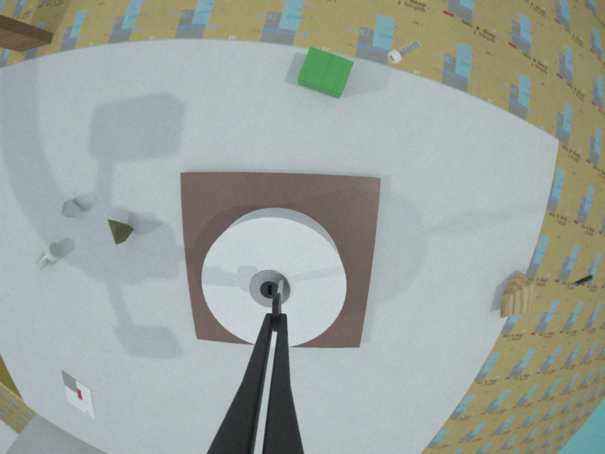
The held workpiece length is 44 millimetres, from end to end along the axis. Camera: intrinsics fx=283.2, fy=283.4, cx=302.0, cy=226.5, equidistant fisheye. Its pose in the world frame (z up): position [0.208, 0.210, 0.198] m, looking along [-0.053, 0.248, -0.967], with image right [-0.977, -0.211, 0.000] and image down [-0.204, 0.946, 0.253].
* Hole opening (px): (269, 290)
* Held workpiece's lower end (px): (281, 282)
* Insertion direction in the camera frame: [0.00, -0.25, 0.97]
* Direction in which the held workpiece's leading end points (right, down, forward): [0.00, -0.25, 0.97]
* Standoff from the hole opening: 0 mm
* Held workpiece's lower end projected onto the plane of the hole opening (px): (281, 282)
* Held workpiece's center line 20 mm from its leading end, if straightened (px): (279, 298)
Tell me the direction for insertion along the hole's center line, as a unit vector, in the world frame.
[0.00, 0.00, -1.00]
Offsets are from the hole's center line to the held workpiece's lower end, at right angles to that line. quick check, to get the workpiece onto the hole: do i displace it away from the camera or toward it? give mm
away from the camera, 7 mm
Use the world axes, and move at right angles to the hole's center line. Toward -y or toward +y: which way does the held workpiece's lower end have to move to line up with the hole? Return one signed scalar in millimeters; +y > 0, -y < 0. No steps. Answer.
7
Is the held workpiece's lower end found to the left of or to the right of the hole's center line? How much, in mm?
7 mm right
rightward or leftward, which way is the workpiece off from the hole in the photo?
rightward
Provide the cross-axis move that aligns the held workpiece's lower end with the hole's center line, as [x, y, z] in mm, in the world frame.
[6.6, 6.8, 0.0]
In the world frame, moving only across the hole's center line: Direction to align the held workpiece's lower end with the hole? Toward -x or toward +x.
+x
